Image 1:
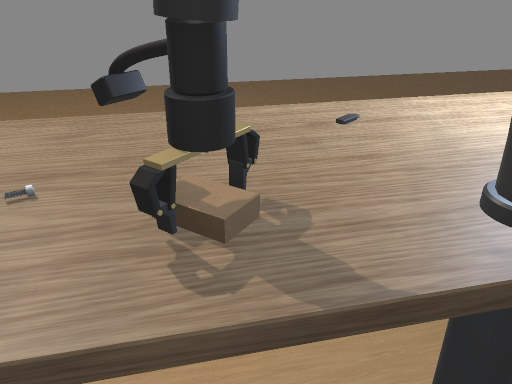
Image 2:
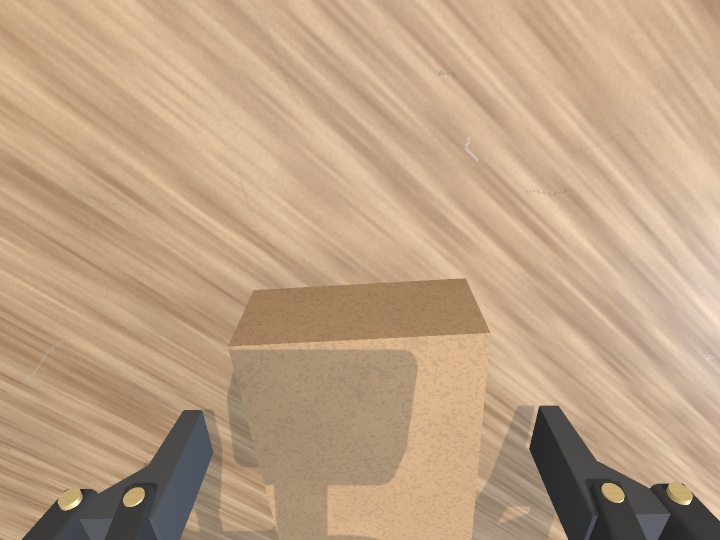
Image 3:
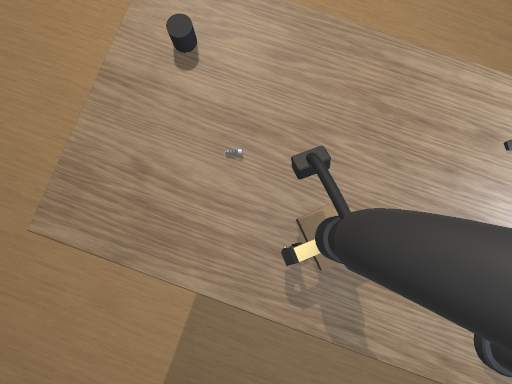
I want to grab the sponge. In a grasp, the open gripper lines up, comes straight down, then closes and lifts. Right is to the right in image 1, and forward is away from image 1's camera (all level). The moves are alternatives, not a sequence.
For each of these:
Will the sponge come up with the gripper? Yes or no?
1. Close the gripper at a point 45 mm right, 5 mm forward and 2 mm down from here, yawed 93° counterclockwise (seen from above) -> No
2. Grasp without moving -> Yes
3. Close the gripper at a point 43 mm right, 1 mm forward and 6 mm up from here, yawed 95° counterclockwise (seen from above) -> No
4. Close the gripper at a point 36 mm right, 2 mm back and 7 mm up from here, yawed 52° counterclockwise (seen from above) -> No
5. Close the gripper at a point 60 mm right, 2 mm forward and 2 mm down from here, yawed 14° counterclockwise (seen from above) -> No
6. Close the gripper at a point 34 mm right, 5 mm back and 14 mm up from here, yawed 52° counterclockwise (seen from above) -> No
